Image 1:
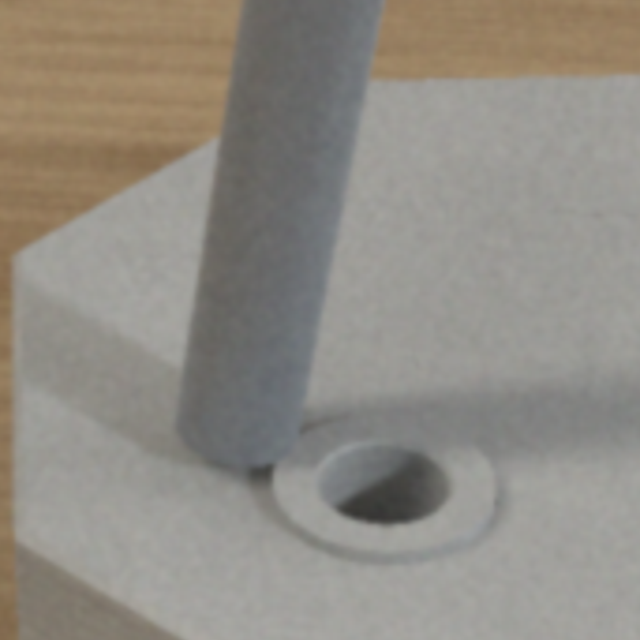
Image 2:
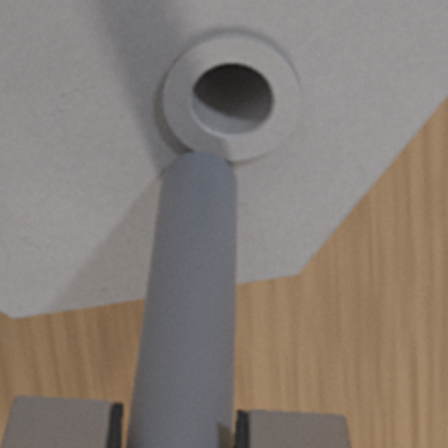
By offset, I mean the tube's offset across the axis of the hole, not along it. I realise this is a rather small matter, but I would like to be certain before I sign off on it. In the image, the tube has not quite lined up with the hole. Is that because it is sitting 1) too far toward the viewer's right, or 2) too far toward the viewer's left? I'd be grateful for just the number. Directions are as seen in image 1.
2
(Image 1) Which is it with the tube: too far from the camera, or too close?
Too far from the camera, 5.0 mm.
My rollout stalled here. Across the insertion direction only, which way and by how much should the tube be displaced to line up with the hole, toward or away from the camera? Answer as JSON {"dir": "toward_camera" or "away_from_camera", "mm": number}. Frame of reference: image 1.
{"dir": "toward_camera", "mm": 5.0}
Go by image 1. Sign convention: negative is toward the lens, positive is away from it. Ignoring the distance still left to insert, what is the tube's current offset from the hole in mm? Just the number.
5.0
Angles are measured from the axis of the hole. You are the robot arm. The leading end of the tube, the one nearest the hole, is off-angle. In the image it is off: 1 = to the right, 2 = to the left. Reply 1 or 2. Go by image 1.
2
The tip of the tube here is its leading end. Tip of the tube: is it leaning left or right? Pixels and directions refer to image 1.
Left.
